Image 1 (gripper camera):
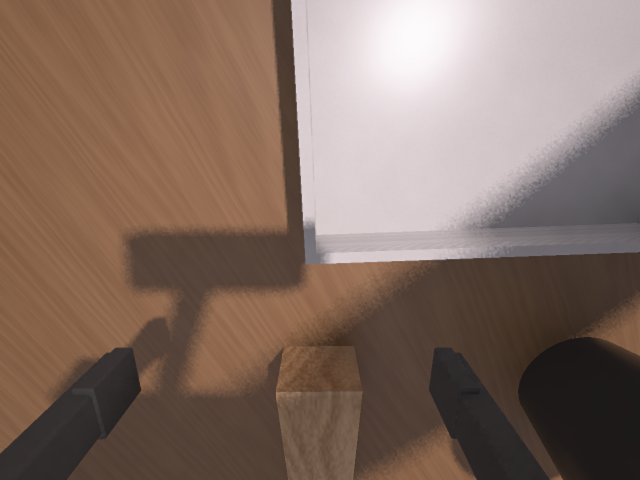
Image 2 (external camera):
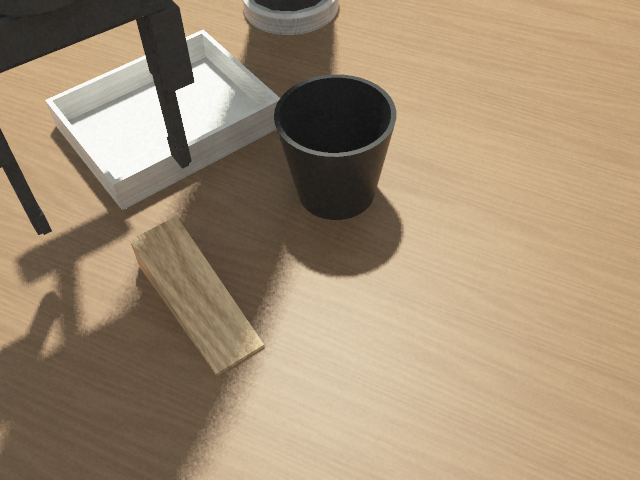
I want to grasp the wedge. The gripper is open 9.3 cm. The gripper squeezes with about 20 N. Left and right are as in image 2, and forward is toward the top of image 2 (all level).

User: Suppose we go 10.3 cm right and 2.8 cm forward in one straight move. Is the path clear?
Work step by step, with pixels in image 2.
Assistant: Path of the gripper's tip: [114, 191] to [270, 157]
Height above the table: 4.8 cm to 4.8 cm
After 5.8 cm, a finger hits the cup at [274, 114].
Answer: No.
